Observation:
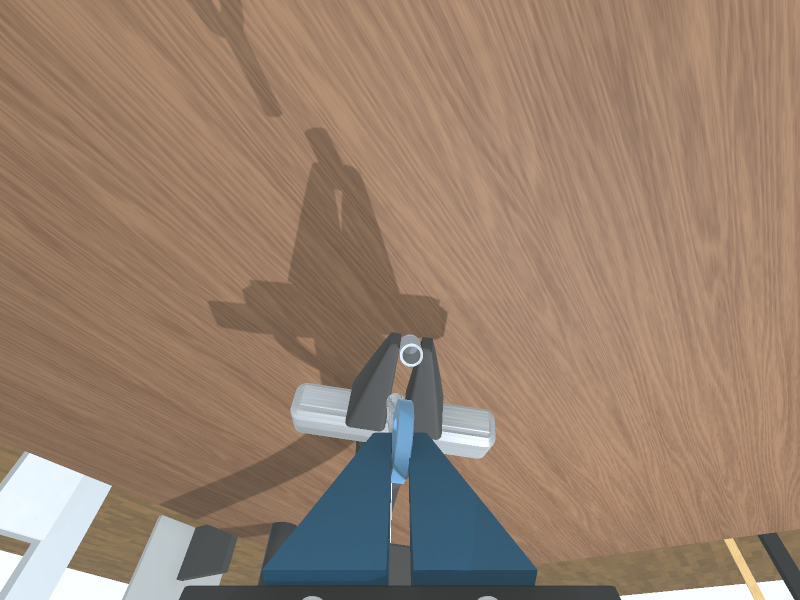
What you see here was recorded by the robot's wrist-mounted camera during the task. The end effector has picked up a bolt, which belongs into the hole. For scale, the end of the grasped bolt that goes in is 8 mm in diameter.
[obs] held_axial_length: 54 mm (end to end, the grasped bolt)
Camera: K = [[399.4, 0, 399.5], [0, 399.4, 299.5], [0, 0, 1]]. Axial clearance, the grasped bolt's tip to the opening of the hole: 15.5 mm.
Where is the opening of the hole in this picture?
[411, 355]
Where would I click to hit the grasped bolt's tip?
[395, 401]
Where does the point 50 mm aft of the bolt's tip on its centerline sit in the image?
[401, 451]
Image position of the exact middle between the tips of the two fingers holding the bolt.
[399, 436]
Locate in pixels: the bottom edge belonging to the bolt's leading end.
[395, 410]
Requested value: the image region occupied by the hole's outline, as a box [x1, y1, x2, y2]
[402, 346, 420, 364]
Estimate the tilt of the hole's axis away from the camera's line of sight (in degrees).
12 degrees
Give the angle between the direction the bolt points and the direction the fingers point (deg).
18 degrees
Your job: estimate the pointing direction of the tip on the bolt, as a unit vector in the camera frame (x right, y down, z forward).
[-0.05, -0.06, 1.00]
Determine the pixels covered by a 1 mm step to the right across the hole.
2.1
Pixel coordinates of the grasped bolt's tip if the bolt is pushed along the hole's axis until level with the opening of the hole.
[395, 390]
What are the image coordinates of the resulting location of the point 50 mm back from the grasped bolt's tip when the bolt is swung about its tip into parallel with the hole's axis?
[393, 453]
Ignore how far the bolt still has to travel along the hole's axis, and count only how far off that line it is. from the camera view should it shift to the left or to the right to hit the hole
to the right
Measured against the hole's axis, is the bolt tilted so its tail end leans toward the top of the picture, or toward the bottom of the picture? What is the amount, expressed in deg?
up, 1 degree
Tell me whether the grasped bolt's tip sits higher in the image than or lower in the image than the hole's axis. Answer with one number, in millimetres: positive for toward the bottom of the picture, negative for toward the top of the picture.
17.2
